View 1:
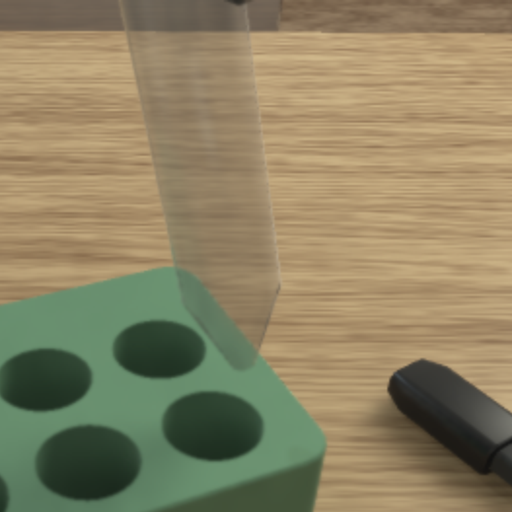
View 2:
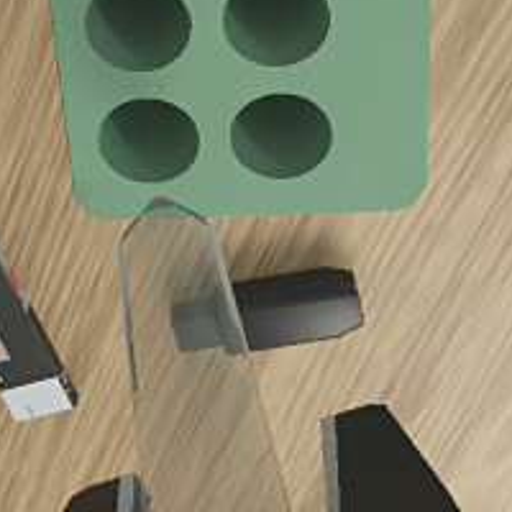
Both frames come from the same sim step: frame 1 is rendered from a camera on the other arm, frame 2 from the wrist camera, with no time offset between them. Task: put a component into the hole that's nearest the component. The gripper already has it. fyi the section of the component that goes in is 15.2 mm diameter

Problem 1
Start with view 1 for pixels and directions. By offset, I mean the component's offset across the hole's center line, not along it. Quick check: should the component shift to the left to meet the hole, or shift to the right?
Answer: It should shift to the left.
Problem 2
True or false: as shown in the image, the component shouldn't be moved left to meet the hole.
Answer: False
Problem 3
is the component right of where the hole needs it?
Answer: yes
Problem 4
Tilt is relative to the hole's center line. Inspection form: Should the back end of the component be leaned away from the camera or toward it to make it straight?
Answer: The back end should be leaned 4° toward the camera.
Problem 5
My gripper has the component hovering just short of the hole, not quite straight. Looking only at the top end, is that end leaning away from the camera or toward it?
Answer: Away from the camera.
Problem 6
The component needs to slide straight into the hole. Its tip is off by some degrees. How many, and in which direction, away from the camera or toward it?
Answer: 4 degrees, toward the camera.
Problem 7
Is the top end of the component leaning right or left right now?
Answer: Left
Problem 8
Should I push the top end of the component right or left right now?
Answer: Right
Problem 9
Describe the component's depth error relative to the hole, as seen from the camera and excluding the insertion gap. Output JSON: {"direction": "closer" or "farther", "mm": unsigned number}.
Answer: {"direction": "farther", "mm": 5}
